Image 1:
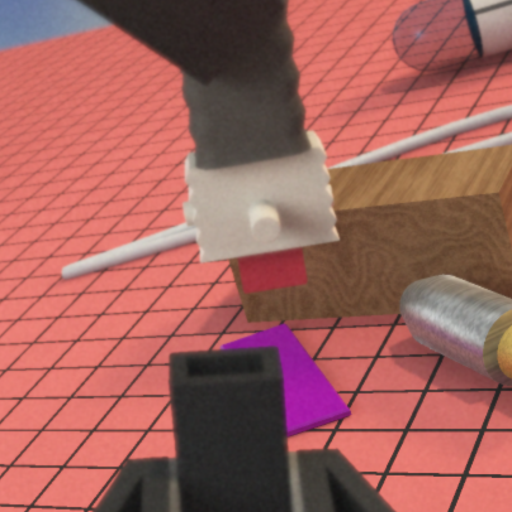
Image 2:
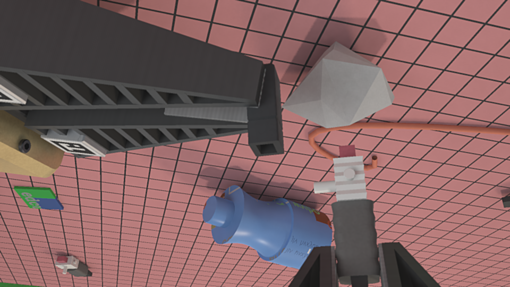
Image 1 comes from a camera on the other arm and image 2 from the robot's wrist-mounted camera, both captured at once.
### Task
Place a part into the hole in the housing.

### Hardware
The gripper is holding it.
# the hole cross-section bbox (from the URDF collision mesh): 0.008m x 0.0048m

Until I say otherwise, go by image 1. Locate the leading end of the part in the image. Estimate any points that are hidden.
(274, 282)
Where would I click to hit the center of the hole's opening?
(224, 365)
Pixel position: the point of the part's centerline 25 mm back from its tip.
(240, 84)
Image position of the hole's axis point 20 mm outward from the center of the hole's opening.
(209, 184)
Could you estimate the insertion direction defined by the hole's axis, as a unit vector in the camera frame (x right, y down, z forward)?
[0.12, 0.95, 0.29]
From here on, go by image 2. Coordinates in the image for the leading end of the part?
(347, 150)
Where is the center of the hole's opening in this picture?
(266, 148)
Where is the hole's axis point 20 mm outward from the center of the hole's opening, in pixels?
(270, 219)
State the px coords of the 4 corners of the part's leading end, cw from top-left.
(338, 145), (354, 144), (355, 155), (340, 156)
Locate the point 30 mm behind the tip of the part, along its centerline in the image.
(357, 256)
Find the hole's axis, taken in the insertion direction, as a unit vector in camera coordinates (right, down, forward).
[-0.04, -0.94, 0.34]
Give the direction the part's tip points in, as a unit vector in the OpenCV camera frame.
[-0.01, -0.90, 0.43]
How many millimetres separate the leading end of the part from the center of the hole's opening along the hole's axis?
1 mm
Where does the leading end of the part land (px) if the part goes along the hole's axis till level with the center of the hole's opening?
(347, 148)
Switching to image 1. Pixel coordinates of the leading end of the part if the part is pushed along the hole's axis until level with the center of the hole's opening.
(274, 287)
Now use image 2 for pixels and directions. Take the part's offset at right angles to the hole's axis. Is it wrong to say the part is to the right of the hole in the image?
No
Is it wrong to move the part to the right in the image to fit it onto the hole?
Yes
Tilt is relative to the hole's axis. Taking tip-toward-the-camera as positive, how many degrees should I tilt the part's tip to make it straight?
5 degrees
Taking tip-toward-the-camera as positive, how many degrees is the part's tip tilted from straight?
-5 degrees
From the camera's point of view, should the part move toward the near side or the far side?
Toward the near side.
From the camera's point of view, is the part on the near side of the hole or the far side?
The far side.
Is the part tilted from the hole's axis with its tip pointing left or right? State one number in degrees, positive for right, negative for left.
1
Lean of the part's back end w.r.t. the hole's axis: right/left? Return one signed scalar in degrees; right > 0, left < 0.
-1
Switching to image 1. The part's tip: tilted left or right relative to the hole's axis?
Right
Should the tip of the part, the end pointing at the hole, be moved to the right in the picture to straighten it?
No
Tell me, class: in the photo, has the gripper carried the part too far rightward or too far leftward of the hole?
It has carried it too far rightward.
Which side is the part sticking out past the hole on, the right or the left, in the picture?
right
